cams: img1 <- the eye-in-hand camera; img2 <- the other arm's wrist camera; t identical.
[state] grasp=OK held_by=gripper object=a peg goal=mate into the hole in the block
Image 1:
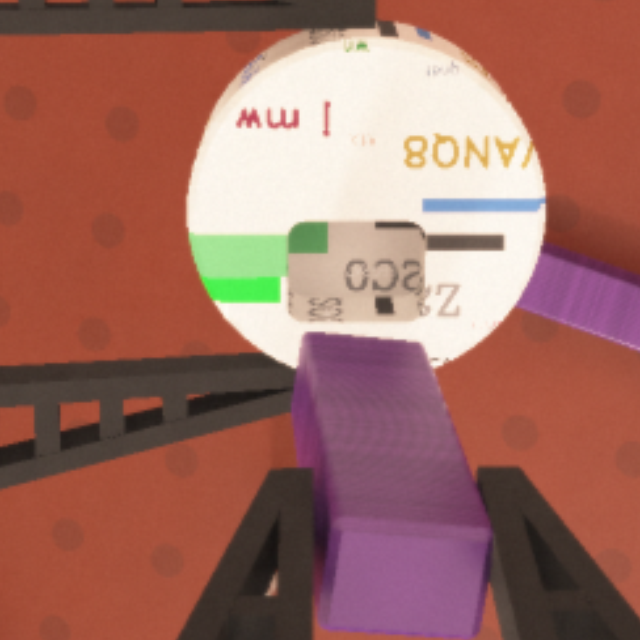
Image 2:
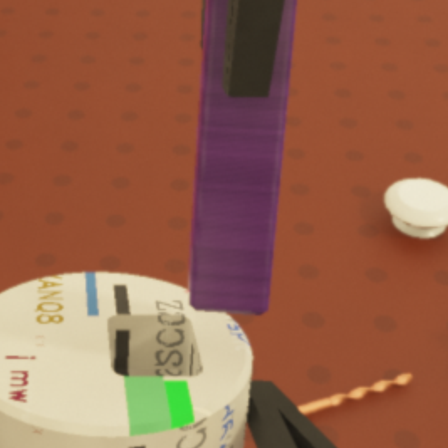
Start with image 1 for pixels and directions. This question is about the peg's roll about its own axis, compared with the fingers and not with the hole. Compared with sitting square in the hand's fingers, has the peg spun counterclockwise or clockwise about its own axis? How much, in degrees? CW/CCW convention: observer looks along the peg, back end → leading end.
7° clockwise

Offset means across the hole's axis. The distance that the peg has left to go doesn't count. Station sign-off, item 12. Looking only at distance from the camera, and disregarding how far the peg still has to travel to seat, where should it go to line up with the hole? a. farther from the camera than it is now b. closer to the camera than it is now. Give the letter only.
b

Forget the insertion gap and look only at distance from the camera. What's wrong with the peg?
Too far from the camera.

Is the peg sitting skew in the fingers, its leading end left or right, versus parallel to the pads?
left

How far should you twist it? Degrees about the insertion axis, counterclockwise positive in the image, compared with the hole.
+7

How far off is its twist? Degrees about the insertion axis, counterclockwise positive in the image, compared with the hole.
-7

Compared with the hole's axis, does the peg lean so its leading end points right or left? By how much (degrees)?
4° left

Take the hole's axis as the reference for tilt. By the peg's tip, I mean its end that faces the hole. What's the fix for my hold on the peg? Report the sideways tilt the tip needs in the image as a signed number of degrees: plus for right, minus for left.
4°

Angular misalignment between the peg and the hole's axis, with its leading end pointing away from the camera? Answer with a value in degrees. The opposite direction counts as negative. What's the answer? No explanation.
0
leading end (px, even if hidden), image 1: (357, 376)
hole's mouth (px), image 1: (356, 272)
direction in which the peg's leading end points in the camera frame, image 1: [-0.12, -0.21, 0.97]
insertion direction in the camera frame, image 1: [-0.06, -0.21, 0.98]
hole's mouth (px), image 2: (153, 344)
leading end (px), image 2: (226, 293)
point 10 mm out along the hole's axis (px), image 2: (156, 286)
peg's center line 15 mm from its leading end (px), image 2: (233, 200)
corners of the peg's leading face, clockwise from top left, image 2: (194, 272), (255, 276), (261, 315), (194, 311)
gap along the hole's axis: 9.0 mm
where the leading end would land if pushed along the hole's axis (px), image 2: (221, 344)
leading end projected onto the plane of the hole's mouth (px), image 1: (355, 350)
